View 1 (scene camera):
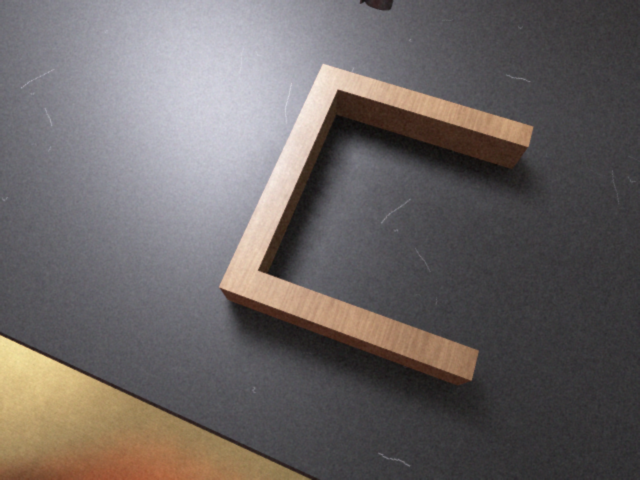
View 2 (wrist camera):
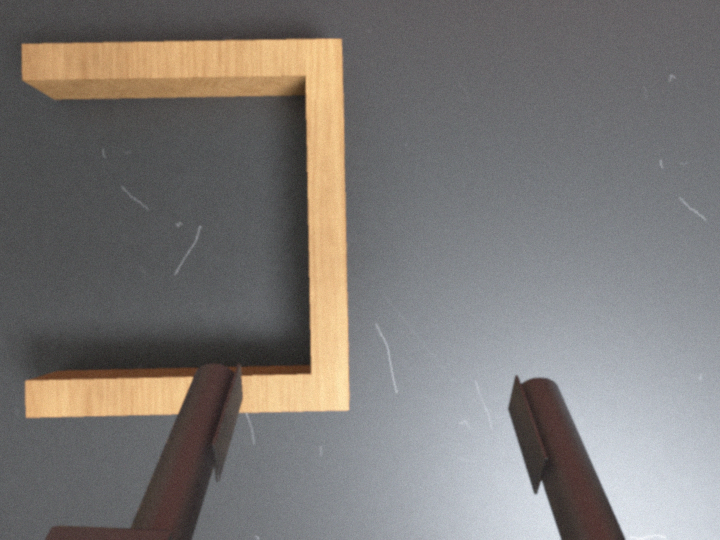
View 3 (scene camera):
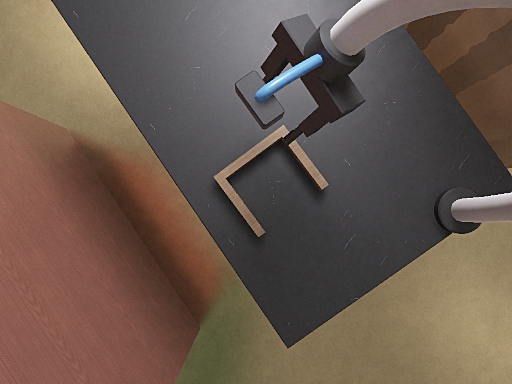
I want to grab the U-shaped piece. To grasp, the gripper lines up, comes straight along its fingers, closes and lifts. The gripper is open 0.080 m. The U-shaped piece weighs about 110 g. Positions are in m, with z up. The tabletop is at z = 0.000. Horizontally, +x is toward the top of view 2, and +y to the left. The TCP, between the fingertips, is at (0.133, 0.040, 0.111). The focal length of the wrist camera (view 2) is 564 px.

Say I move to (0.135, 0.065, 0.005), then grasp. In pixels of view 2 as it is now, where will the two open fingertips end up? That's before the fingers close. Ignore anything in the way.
(235, 337) and (400, 344)

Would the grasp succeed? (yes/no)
no

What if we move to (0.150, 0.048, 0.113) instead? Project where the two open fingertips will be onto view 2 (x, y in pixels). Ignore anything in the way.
(214, 323) and (487, 335)

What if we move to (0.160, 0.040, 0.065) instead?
(266, 287) and (477, 296)

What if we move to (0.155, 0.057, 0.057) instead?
(227, 299) and (431, 308)

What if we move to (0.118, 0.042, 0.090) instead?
(250, 415) and (490, 424)
